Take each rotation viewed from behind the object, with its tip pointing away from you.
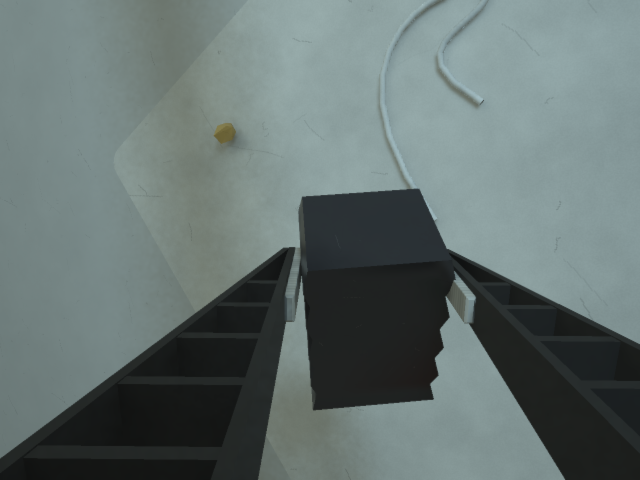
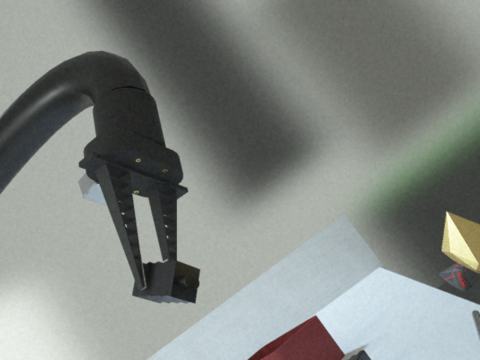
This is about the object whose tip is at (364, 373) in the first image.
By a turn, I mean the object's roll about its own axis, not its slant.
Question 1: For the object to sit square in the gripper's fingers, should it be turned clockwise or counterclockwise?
clockwise
